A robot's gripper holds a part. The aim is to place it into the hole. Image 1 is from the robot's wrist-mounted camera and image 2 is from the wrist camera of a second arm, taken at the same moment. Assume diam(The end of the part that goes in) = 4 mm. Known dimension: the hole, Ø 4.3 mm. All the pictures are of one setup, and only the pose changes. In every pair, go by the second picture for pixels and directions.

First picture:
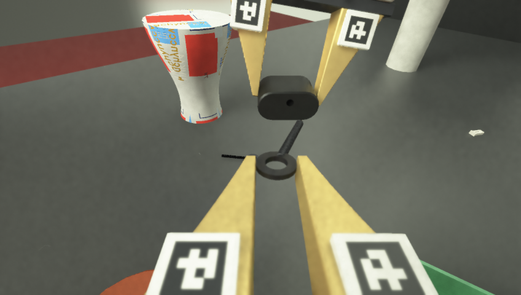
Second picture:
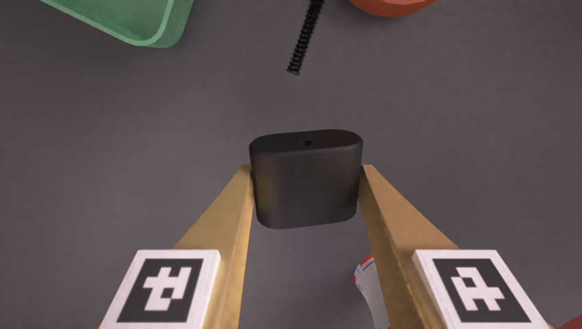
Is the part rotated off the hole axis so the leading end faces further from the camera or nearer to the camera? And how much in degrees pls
Further, 1°
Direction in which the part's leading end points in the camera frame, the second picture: [-0.34, 0.83, 0.45]
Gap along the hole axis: 20.1 mm

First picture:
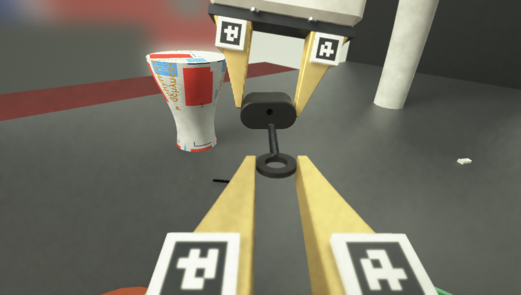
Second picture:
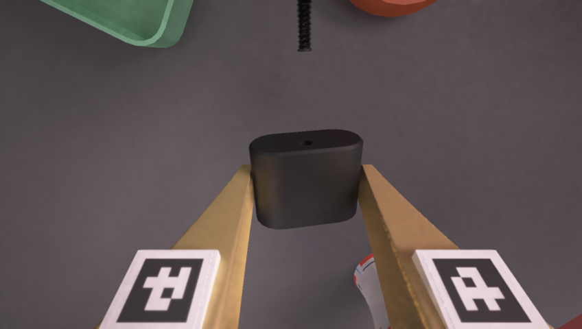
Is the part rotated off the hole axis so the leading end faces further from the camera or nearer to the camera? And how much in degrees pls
0°
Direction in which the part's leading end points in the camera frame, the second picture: [0.04, 0.89, 0.44]
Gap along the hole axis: 25.4 mm

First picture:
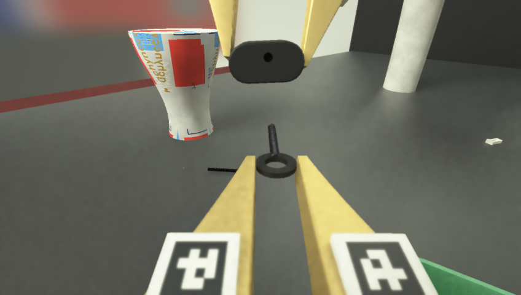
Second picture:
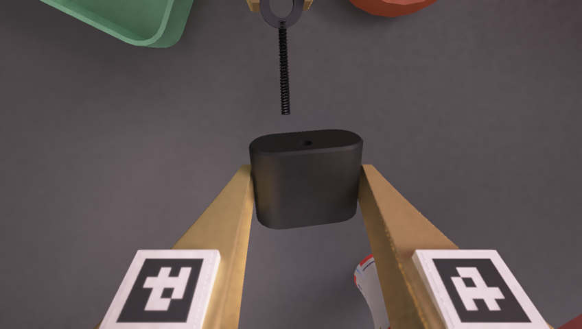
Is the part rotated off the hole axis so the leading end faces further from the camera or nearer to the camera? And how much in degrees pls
0°
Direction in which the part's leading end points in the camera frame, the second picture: [0.04, 0.89, 0.44]
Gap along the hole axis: 0.1 mm

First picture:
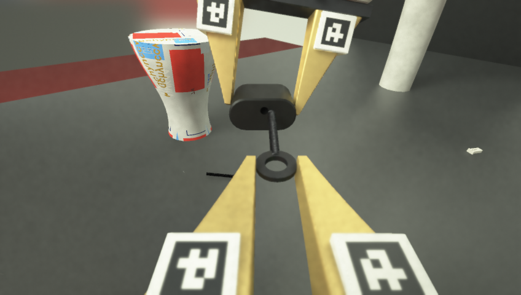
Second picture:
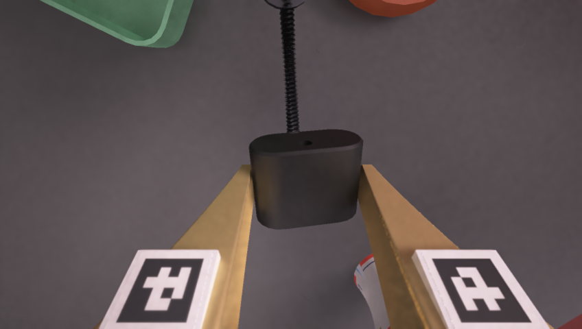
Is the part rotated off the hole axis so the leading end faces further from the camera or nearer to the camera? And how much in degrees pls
Nearer, 6°
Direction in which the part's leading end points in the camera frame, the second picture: [0.06, 0.94, 0.34]
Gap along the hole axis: 3.7 mm

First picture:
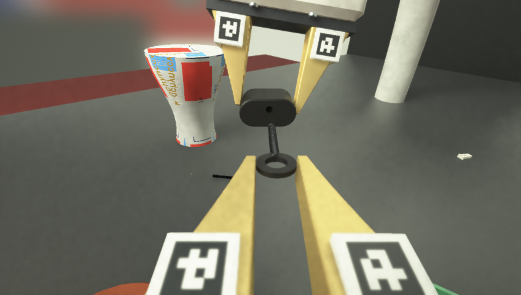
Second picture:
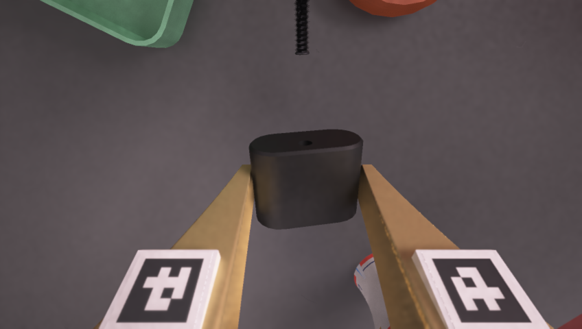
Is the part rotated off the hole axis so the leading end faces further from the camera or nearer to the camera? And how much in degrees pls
Further, 2°
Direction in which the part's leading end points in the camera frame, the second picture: [0.03, 0.88, 0.47]
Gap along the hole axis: 24.6 mm
